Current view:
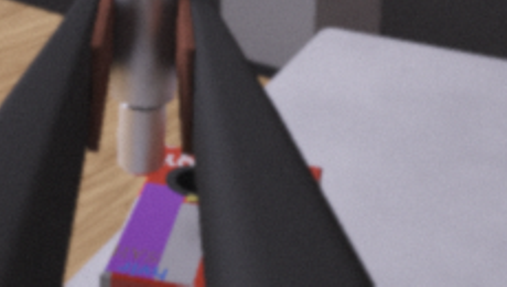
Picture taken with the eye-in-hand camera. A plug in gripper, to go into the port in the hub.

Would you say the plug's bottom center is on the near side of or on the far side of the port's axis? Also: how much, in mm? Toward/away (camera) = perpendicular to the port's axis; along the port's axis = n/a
Near side, 13.6 mm

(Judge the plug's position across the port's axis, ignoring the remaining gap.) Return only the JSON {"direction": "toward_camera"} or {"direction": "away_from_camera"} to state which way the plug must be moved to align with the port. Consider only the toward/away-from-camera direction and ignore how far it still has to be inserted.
{"direction": "away_from_camera"}

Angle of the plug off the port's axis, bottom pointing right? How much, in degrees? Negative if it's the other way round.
0

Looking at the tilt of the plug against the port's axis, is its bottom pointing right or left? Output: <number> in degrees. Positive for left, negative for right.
0
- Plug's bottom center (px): [141, 168]
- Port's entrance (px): [198, 181]
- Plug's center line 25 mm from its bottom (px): [145, 35]
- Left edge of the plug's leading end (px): [124, 167]
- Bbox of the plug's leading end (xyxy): [124, 160, 157, 176]
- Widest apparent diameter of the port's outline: 48 px
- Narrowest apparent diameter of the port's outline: 24 px
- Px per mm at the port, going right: 4.9

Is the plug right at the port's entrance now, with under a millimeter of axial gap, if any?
No
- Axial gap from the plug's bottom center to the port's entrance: 8.9 mm
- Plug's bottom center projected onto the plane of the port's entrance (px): [139, 215]
